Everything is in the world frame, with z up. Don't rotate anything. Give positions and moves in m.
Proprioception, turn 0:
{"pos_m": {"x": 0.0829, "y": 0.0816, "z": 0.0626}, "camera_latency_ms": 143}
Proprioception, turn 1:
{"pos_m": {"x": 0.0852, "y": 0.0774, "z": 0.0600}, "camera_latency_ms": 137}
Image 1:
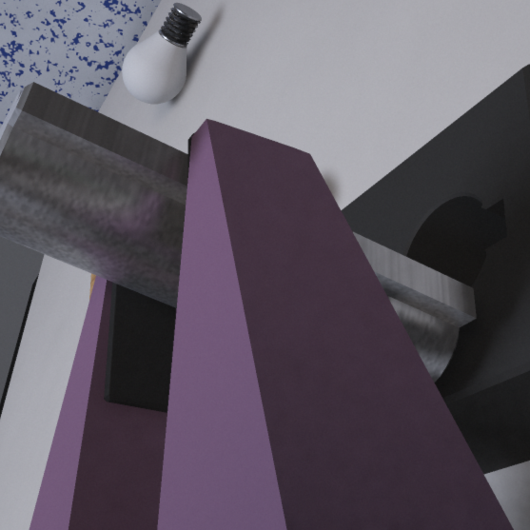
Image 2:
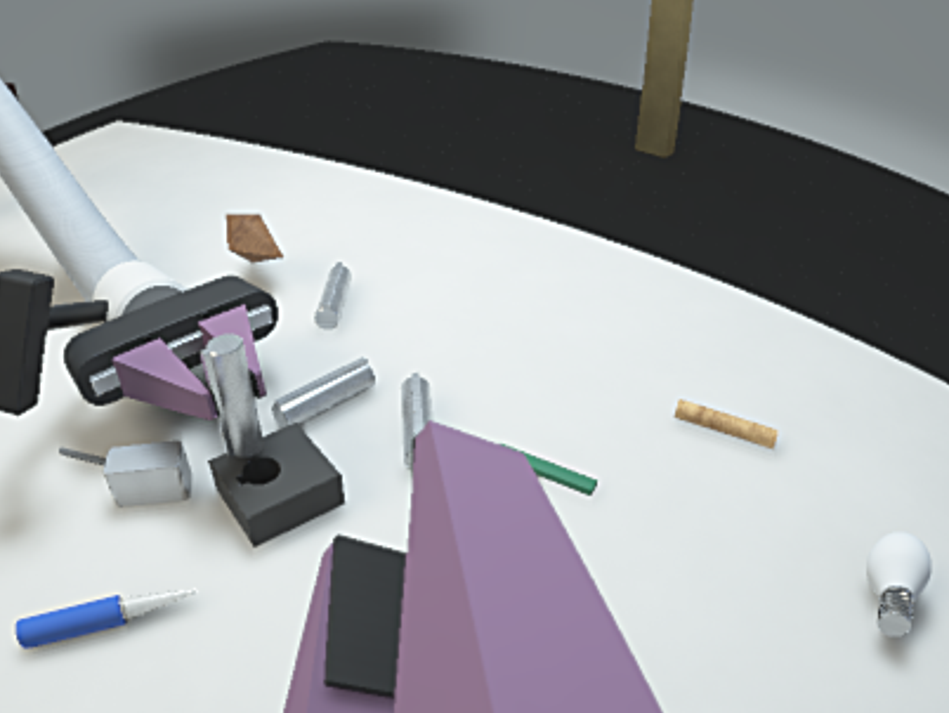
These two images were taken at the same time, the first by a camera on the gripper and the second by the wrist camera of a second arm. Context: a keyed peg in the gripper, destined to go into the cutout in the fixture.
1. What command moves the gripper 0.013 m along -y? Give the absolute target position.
{"x": 0.0852, "y": 0.0644, "z": 0.0600}
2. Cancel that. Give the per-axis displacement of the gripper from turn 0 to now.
{"x": 0.0023, "y": -0.0042, "z": -0.0026}
